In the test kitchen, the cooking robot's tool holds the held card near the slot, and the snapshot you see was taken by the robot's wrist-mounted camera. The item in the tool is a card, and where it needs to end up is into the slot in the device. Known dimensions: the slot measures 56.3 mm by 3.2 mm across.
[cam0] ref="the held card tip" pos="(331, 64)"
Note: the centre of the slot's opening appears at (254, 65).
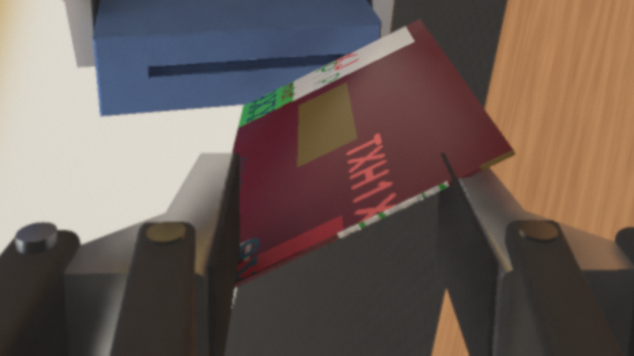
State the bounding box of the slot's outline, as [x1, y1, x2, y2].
[148, 53, 353, 78]
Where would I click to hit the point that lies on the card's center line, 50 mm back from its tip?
(341, 136)
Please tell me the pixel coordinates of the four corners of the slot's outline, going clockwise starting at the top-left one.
(148, 67), (353, 53), (352, 63), (149, 78)
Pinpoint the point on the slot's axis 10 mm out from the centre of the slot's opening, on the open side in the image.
(259, 83)
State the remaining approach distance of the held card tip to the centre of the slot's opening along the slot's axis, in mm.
6.6 mm
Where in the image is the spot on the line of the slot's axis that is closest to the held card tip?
(257, 76)
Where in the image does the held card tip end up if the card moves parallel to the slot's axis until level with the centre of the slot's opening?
(326, 53)
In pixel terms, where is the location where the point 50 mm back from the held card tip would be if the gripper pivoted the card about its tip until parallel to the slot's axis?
(385, 175)
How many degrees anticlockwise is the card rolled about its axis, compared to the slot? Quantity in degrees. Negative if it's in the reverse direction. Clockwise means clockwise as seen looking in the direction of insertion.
27
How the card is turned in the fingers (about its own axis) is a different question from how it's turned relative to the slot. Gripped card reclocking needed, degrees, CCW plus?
-27°
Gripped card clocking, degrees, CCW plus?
+27°
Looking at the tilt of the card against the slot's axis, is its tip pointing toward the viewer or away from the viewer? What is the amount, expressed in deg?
Away, 14 deg
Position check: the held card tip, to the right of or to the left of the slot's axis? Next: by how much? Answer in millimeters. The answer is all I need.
Right, 19.9 mm
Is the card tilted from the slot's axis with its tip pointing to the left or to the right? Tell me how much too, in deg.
Right, 7 deg
